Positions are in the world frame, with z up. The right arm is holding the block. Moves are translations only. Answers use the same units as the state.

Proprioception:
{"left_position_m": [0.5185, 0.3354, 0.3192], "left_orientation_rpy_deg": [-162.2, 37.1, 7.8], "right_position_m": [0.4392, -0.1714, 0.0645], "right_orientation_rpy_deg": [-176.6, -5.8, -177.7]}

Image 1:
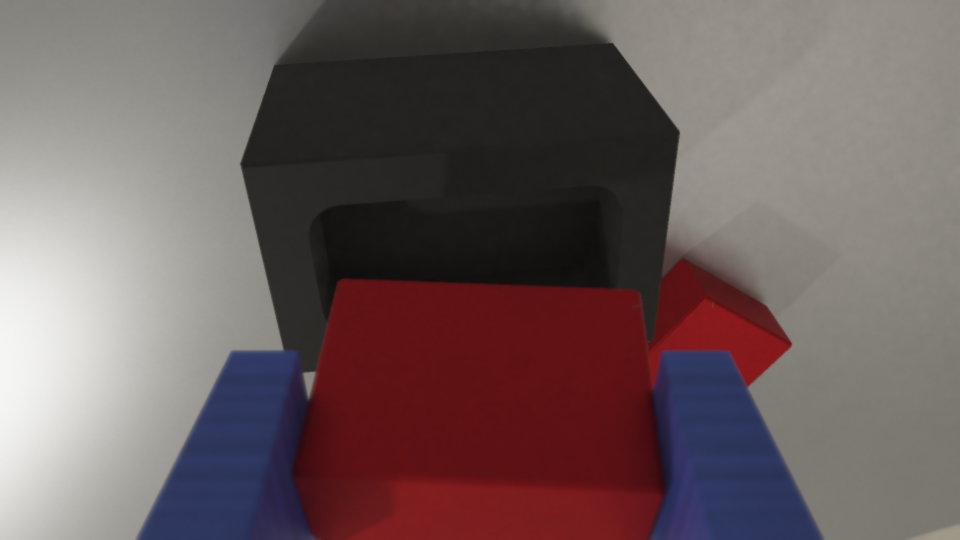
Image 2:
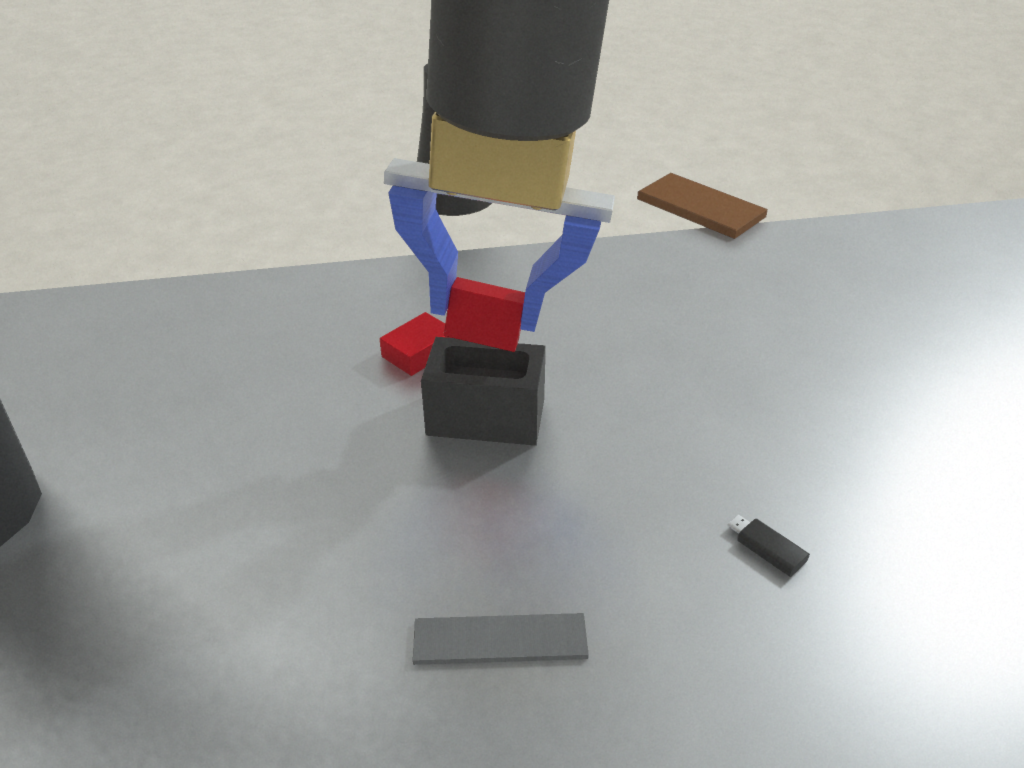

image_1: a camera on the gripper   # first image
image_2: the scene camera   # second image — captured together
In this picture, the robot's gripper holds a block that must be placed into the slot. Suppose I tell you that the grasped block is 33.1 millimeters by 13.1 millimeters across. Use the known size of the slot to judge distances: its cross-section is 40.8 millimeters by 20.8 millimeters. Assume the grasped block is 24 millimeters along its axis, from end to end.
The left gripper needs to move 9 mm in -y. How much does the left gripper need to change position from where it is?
[0.0000, -0.0090, 0.0000]
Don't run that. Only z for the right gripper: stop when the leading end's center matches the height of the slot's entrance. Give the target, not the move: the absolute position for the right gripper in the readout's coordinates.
[0.4392, -0.1714, 0.0488]
